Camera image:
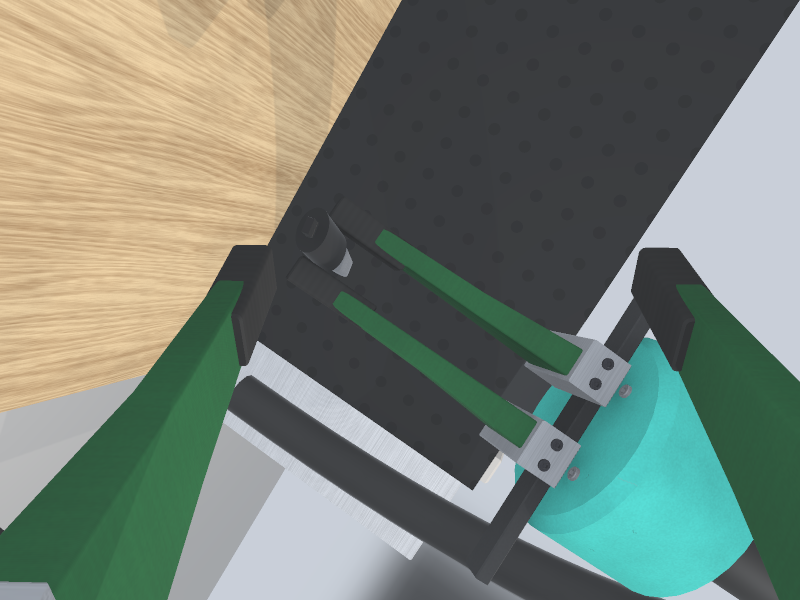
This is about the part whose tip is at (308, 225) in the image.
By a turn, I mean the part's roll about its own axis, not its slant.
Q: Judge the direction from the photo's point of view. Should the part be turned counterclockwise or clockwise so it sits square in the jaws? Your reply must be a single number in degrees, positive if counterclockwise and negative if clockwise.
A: -13
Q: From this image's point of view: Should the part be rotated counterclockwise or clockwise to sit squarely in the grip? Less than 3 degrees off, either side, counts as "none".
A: clockwise
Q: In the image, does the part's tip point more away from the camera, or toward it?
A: toward
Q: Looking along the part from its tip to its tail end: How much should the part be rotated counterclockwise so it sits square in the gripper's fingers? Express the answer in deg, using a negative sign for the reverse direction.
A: -13
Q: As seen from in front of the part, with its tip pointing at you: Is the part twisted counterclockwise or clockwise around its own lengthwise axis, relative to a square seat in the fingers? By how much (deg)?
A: counterclockwise, 13 degrees
